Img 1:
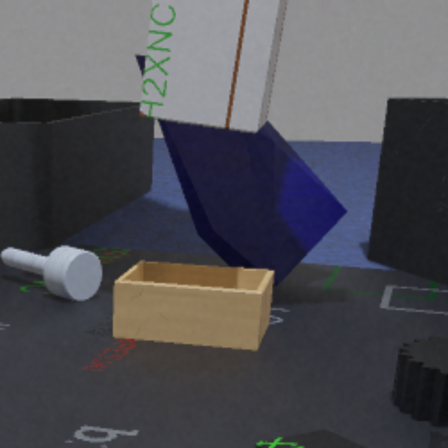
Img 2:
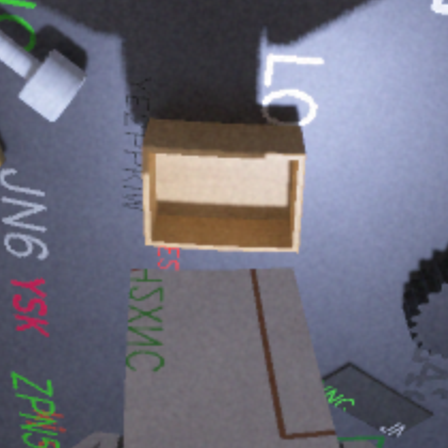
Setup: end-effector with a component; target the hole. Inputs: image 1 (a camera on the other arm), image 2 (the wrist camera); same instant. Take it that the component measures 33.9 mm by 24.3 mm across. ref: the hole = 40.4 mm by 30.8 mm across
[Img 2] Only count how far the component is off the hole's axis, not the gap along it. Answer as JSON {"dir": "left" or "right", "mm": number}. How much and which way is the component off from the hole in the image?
{"dir": "left", "mm": 1.0}
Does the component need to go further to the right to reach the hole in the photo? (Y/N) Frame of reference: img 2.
Y
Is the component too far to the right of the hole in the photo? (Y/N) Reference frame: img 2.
N
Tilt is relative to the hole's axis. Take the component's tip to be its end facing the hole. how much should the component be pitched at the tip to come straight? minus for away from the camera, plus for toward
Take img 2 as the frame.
-3.6°
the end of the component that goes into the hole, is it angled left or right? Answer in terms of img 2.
left
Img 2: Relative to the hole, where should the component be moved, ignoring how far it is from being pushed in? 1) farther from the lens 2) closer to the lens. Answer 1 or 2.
1
